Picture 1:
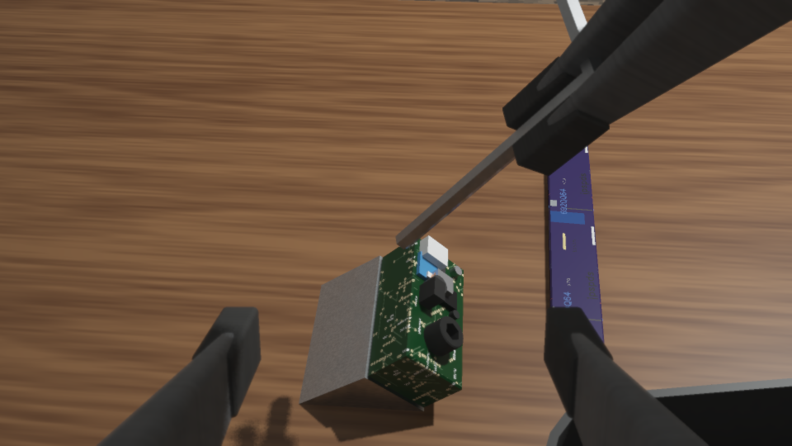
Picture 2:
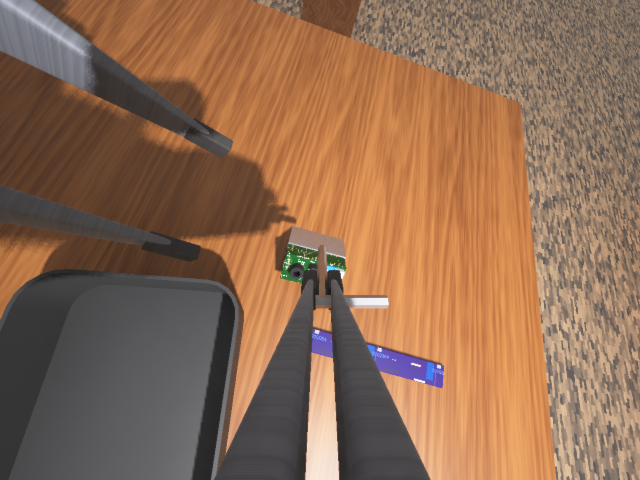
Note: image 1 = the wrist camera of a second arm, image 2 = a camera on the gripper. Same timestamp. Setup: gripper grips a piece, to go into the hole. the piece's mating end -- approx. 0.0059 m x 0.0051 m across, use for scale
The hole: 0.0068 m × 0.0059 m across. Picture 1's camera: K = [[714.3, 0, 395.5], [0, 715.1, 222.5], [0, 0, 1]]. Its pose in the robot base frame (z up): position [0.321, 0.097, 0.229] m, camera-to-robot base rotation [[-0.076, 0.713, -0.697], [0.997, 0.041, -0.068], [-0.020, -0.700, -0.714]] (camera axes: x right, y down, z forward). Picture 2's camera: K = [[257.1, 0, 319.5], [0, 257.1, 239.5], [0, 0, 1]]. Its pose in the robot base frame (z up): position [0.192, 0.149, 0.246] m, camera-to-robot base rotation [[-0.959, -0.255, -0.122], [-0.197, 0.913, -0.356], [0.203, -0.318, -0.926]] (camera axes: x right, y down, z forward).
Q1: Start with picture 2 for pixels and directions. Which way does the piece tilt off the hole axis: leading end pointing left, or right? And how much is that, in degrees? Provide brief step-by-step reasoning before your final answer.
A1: Leading end at [322, 248]
50 mm back along its center line: [322, 272]
If it were straight, that would be at [323, 285]
The difference has a component of 2.2 px left
At about 1.7 px/mm, that's 2.2 / 1.7 = 1.3 mm
Its back end leans asin(1.3 / 50) = 1° that way, so its leading end points right
Answer: right, 1°
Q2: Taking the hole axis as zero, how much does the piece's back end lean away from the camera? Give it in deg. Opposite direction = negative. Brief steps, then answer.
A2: If it were straight, the piece would be seen about 26° from end-on
It's seen about 17° from end-on
Its back end leans 26 - 17 = 9° toward the camera, so its leading end points away from the camera
Answer: -9
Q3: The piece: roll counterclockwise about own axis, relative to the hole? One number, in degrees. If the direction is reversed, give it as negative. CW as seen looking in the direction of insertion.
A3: +17
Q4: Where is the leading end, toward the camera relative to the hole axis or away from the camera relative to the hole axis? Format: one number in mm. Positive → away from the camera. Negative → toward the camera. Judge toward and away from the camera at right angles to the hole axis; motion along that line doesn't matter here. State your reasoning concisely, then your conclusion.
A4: Picture 2: leading end at [322, 248], hole at [296, 273]
Picture 1: leading end at [401, 242], hole at [452, 331]
Let g be the gap along the axis, d the offset away from picture 2's camera, and s the offset to the right in picture 2
s ≈ 19.1 mm
In picture 2 it looks -22.0 mm out along the axis: 0.54 g + 0.84 d - 0.07 s = -22.0
In picture 1 it looks -1.1 mm out along the axis: 0.83 g + 0.47 d + 0.31 s = -1.1
Solving: g = 8.6 mm, d = -30.1 mm
Answer: -30.1
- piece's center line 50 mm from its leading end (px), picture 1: [504, 154]
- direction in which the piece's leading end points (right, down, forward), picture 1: [-0.56, 0.50, 0.66]
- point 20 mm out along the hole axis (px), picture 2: [294, 287]
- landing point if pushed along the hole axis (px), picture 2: [322, 243]
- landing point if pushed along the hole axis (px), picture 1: [383, 254]
